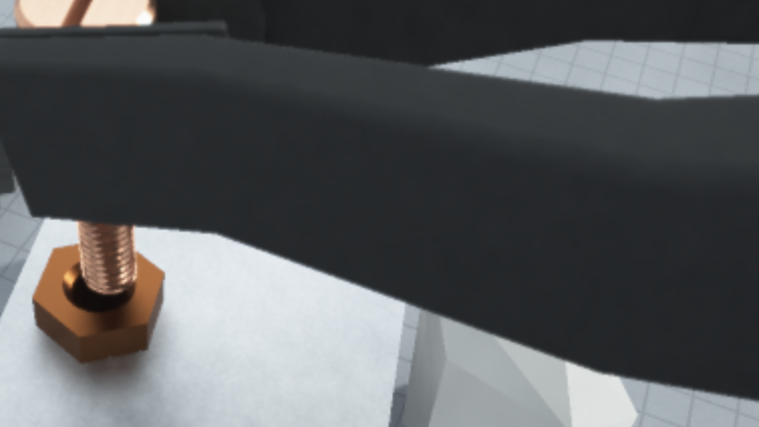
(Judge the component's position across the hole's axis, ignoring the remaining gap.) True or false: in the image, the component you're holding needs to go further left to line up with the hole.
True

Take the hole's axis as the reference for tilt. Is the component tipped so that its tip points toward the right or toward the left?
Its tip points toward the right.

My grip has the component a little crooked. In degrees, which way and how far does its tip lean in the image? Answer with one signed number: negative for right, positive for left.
-2.6°

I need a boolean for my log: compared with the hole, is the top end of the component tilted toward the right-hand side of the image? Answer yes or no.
no
